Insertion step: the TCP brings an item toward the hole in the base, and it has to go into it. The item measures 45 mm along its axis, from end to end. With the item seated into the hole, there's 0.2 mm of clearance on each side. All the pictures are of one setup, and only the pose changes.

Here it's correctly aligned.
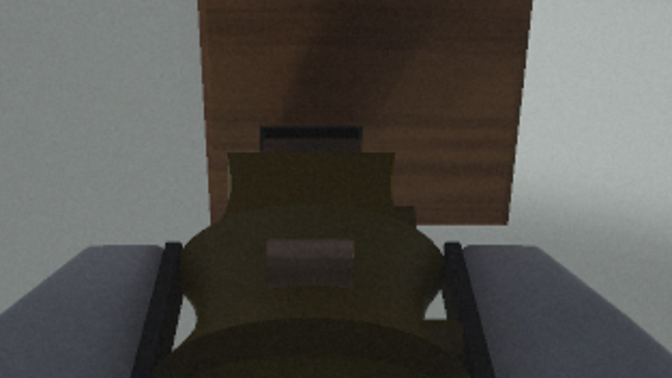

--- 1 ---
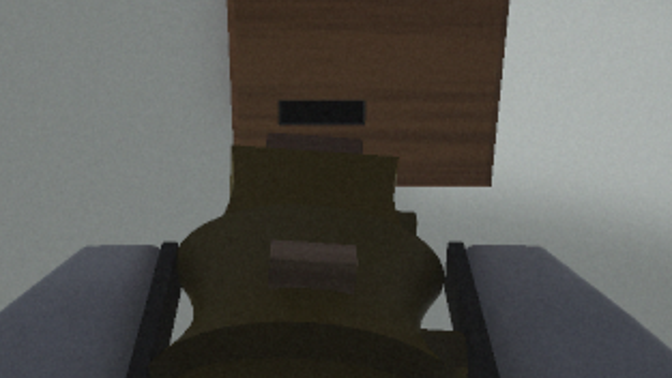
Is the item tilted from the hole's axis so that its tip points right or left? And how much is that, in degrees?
1.2° right
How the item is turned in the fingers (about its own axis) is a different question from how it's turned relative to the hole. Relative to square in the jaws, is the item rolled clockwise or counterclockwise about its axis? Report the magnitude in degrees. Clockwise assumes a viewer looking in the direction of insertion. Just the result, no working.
3.9° clockwise
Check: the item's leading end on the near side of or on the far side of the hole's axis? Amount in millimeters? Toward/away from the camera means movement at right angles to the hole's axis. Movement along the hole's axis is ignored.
4.6 mm to the near side
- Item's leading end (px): [314, 145]
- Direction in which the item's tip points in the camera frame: [0.02, -0.45, 0.89]

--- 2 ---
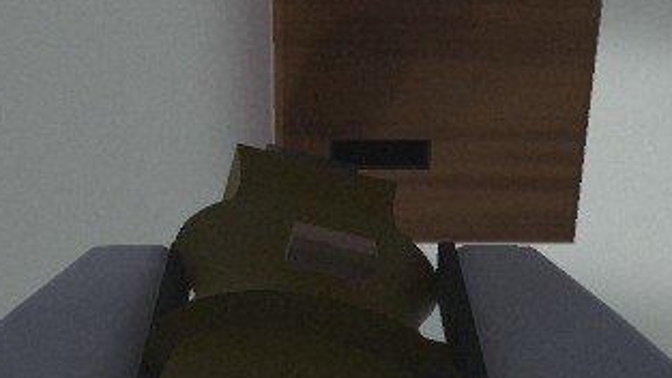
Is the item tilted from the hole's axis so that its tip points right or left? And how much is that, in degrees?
0.0°
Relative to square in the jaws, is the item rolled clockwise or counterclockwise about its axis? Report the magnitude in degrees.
15.4° clockwise
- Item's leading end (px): [309, 164]
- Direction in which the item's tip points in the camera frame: [0.00, -0.36, 0.93]

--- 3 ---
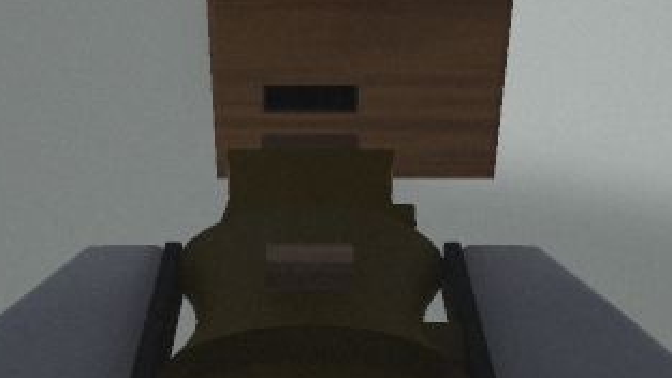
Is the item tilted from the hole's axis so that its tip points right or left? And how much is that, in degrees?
0.1° left
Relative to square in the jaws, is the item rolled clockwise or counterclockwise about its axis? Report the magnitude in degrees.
0.0°
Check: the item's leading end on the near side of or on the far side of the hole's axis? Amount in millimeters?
0.2 mm to the far side
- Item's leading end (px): [310, 143]
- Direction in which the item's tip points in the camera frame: [0.00, -0.46, 0.89]

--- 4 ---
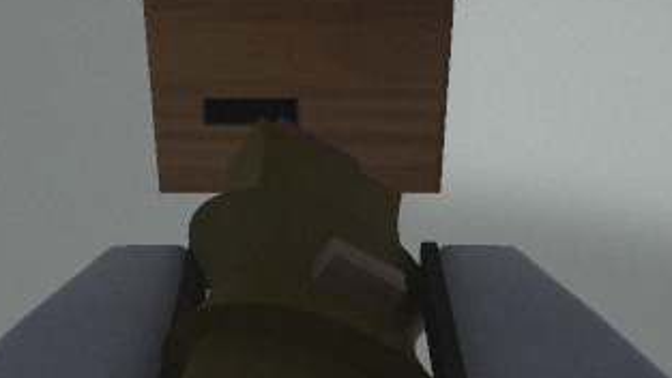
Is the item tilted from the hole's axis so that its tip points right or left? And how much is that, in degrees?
0.0°
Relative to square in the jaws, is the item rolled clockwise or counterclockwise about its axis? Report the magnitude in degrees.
31.9° clockwise
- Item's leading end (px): [313, 146]
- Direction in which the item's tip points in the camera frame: [0.00, -0.45, 0.89]

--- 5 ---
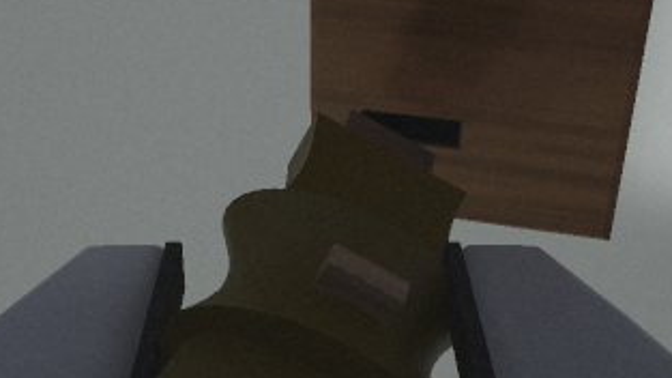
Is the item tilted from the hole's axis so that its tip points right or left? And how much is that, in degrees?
1.7° left
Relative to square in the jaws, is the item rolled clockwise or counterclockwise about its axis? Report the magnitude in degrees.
25.4° clockwise
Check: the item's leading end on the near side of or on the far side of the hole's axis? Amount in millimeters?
0.3 mm to the near side
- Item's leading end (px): [388, 139]
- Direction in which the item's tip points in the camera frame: [0.23, -0.48, 0.84]

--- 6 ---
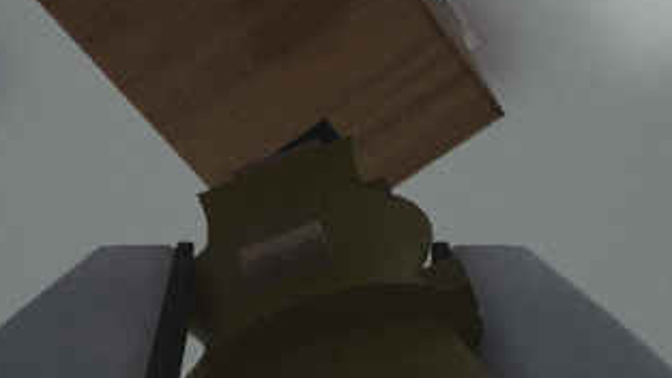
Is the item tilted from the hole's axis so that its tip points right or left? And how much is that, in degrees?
4.9° left
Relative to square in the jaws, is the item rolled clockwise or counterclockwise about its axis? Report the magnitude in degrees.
19.8° counterclockwise
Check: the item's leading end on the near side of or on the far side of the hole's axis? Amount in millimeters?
3.8 mm to the near side
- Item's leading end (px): [280, 163]
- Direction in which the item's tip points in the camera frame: [-0.12, -0.36, 0.93]

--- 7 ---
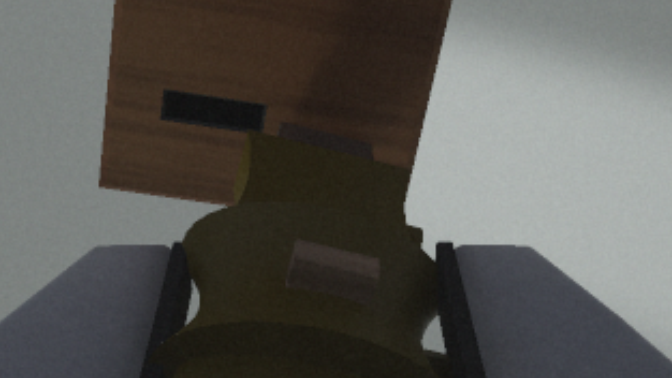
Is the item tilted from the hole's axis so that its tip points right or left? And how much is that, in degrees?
2.5° right
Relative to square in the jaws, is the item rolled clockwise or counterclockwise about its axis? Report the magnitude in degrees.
14.5° clockwise
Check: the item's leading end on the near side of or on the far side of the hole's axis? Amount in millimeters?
1.5 mm to the far side
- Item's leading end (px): [323, 142]
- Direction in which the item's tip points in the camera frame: [0.04, -0.47, 0.88]
